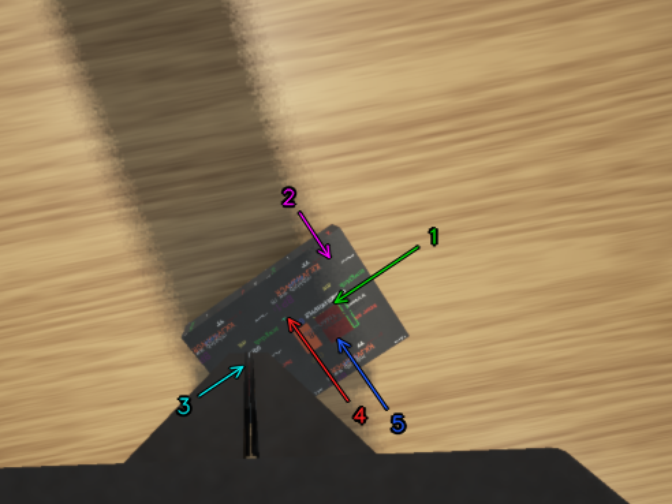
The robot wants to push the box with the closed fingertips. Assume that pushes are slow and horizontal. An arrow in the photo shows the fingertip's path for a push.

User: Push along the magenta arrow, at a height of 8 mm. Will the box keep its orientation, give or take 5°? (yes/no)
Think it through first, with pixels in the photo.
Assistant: The push goes from (299, 212) to (329, 257).
In the photo, it goes mostly down.
The center of mass is at (294, 330).
The push's line passes right of the center of mass.
Pushing down, right of the center of mass, turns it clockwise.
Answer: no
